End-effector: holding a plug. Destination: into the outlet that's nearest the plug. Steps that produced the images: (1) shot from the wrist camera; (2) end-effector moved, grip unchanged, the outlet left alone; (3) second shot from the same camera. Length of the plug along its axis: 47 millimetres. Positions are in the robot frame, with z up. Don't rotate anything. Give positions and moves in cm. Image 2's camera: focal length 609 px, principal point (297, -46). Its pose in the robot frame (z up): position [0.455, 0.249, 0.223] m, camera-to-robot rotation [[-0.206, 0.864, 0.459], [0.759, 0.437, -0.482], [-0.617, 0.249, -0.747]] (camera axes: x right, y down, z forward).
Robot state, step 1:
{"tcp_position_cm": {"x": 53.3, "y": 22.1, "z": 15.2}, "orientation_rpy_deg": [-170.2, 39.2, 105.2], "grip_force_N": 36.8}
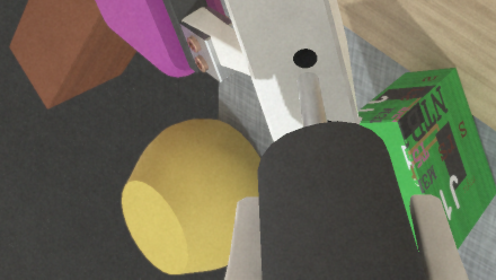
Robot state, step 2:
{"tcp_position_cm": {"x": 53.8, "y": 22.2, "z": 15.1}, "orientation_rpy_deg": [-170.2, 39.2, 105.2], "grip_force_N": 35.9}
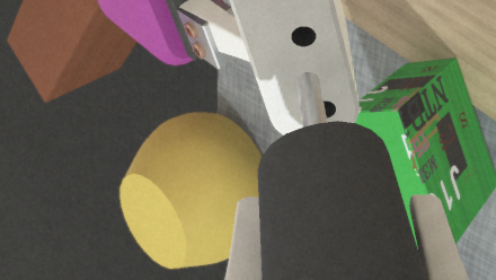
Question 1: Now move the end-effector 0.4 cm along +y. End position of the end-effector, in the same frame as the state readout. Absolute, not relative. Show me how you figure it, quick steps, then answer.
Now at {"x": 53.8, "y": 22.2, "z": 15.1}
Move by {"x": 0.0, "y": 0.4, "z": 0.0}
x: 53.8 + 0.0 = 53.8
y: 22.2 + 0.4 = 22.6
z: 15.1 + 0.0 = 15.1
=> {"x": 53.8, "y": 22.6, "z": 15.1}
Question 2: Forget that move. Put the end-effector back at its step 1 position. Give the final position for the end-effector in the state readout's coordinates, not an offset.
{"x": 53.3, "y": 22.1, "z": 15.2}
